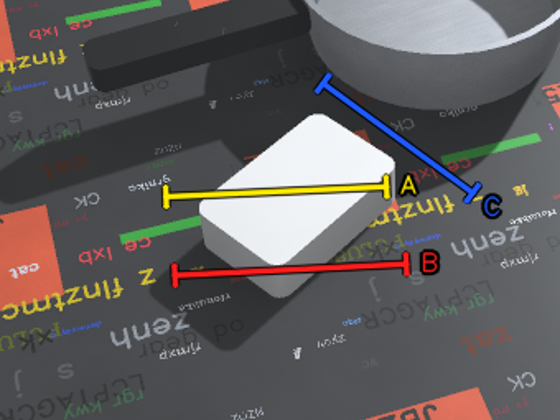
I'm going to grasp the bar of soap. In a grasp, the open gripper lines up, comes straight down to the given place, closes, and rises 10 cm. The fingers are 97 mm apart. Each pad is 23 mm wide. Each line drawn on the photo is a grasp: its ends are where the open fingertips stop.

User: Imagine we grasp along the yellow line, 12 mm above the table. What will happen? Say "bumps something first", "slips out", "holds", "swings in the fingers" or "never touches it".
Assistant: bumps something first
